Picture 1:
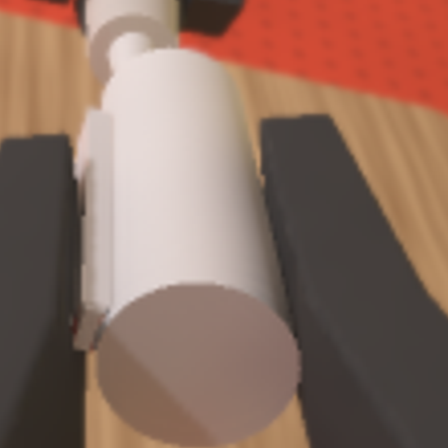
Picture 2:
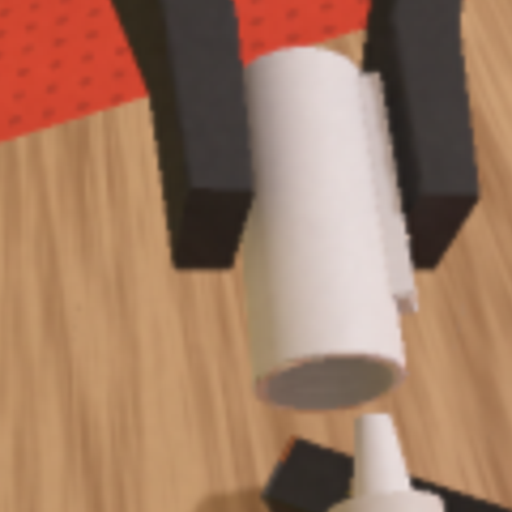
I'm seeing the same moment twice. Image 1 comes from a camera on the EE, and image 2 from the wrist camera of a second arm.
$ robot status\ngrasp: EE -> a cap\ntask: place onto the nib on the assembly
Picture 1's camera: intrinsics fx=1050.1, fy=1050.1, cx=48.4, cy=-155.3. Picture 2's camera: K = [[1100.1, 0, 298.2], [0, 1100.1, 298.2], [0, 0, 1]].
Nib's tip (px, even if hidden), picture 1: [135, 92]
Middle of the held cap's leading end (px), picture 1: [171, 110]
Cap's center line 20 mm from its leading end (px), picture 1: [181, 215]
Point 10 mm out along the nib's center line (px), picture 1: [138, 136]
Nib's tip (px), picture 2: [372, 419]
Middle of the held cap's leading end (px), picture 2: [330, 385]
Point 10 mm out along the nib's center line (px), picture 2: [360, 335]
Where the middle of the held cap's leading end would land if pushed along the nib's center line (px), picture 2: [334, 421]
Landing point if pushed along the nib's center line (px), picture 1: [169, 92]
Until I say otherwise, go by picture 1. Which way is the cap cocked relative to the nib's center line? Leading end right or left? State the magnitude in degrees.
0 degrees
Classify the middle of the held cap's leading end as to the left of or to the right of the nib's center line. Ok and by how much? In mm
4.1 mm right
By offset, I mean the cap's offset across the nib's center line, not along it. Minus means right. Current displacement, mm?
-4.1 mm
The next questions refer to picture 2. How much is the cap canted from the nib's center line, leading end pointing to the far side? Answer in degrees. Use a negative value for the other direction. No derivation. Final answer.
-1
